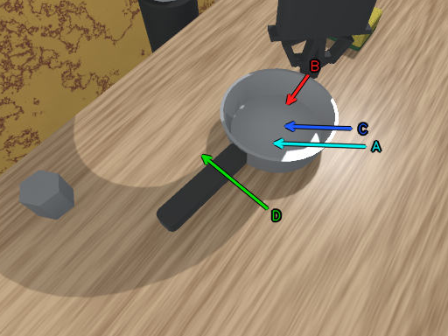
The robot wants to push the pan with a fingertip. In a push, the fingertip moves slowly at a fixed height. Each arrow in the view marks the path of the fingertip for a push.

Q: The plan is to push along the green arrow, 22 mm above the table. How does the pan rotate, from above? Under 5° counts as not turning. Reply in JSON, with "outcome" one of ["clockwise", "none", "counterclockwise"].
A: {"outcome": "clockwise"}
